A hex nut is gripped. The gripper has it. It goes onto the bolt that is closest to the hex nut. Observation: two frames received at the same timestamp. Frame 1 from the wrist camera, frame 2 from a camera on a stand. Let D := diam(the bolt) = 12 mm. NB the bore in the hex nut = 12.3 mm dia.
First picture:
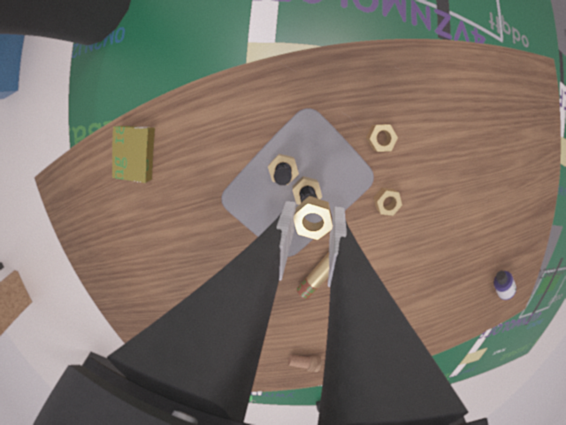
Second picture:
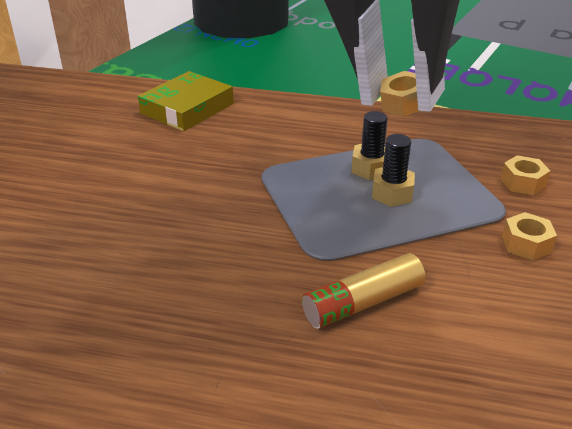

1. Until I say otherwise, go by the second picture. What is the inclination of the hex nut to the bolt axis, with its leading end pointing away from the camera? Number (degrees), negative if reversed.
5
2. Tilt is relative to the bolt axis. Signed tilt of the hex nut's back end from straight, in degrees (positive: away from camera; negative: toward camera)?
-5°
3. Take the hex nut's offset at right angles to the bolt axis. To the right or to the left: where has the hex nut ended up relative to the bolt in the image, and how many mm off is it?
To the right, 0.9 mm
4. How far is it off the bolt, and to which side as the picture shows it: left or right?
0.9 mm to the right
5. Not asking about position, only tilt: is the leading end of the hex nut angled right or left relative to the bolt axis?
Right
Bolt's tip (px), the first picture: [309, 202]
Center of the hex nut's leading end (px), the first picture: [314, 213]
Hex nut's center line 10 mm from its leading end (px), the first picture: [312, 222]
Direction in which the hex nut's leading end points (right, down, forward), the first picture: [0.16, -0.49, 0.86]
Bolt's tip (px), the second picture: [398, 139]
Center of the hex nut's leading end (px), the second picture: [405, 103]
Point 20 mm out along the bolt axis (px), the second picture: [403, 100]
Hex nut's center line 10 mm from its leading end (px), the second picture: [403, 83]
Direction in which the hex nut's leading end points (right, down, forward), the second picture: [0.19, 0.76, 0.62]
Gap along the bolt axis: 18.7 mm
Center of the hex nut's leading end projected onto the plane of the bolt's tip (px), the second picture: [400, 140]
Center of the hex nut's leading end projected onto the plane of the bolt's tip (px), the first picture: [311, 202]
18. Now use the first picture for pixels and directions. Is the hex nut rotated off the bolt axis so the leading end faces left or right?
Right
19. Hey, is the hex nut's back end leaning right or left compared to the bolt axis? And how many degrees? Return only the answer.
11 deg left
